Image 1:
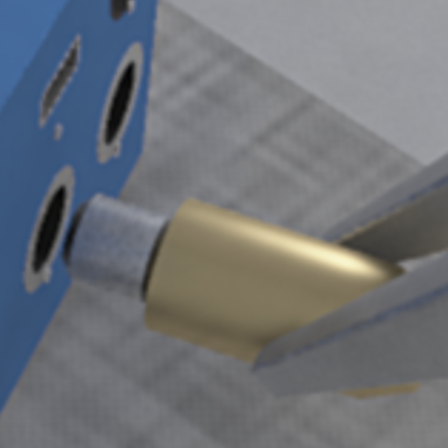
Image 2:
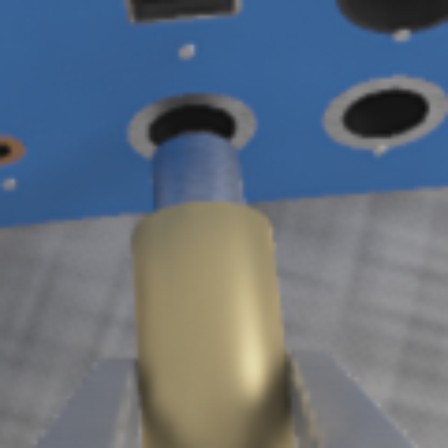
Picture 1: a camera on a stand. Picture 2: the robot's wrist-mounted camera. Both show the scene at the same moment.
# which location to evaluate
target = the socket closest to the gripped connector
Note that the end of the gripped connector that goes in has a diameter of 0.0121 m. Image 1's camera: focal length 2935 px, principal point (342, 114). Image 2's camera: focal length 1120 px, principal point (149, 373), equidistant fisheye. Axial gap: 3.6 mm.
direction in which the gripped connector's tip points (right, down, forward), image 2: [-0.05, -0.93, 0.36]
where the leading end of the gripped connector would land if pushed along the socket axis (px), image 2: (191, 126)
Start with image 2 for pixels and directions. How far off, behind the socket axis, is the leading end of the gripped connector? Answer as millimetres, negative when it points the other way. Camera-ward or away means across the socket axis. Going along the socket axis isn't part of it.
-0.8
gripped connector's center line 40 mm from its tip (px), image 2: (216, 422)
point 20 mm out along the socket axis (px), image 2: (205, 255)
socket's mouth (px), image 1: (49, 229)
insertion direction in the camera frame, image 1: [-0.95, -0.29, 0.14]
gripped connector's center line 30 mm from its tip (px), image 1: (280, 300)
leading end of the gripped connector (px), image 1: (73, 232)
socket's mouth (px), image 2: (192, 130)
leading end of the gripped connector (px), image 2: (193, 147)
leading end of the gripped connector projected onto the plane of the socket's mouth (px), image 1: (49, 225)
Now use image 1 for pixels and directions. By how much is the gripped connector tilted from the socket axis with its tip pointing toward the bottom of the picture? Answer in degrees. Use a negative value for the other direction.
-1
